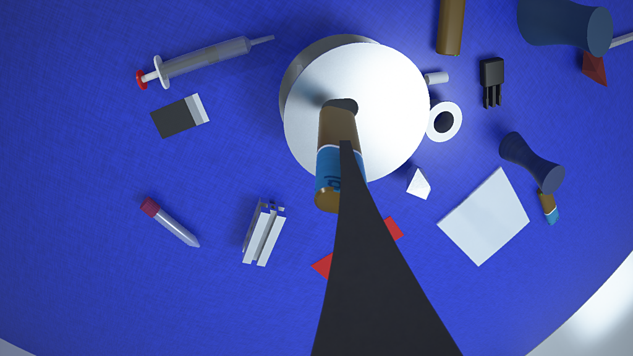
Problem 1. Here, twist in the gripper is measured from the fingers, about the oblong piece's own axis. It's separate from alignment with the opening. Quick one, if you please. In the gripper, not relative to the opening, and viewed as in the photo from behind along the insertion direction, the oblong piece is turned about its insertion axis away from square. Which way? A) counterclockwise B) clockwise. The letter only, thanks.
B

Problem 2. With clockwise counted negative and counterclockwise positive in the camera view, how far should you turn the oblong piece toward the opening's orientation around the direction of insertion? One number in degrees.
+14.5°

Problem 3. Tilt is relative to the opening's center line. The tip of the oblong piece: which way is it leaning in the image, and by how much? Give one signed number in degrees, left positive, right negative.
-11.8°

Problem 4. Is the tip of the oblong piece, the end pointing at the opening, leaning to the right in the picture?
Yes

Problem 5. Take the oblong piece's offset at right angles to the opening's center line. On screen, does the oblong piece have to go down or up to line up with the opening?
Down

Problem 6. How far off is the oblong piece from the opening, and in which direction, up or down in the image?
1.0 mm up

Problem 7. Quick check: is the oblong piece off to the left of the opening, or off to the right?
It's off to the left.

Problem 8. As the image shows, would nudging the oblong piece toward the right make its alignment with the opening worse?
No
